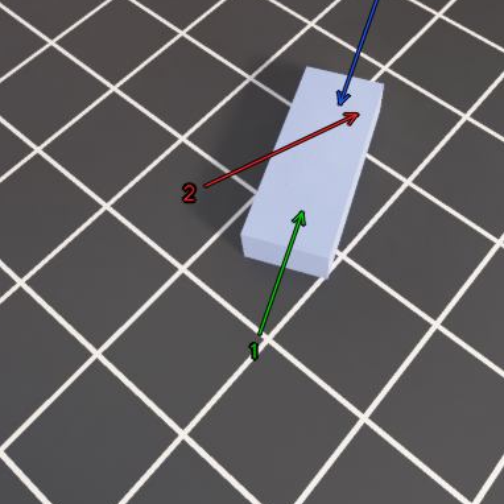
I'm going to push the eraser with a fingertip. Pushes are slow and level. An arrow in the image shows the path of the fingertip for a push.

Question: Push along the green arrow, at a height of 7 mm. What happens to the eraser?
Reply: It slides along with almost no turn.
